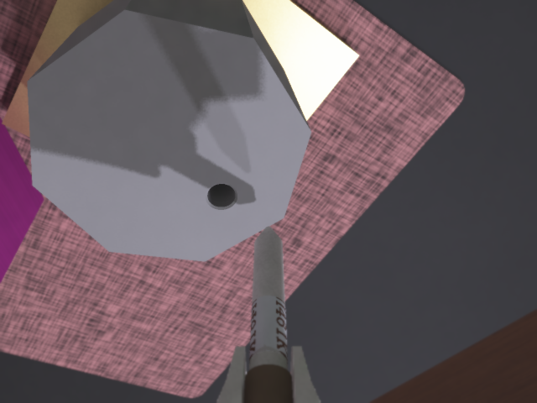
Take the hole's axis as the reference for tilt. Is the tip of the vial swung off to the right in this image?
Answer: Yes.

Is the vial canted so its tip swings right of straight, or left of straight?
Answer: Right

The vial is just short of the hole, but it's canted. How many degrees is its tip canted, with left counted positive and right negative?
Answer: -6°

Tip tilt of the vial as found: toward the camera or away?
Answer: As found, the tip is tilted 2° away from the camera.

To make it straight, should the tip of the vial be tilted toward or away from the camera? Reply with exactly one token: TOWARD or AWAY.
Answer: TOWARD

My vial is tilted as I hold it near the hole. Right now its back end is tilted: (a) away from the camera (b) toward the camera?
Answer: b

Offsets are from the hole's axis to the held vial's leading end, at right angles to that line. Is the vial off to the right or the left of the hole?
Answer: It's off to the right.

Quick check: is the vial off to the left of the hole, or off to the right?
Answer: It's off to the right.

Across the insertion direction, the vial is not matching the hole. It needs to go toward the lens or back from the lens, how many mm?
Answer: Toward the lens, 6.7 mm.
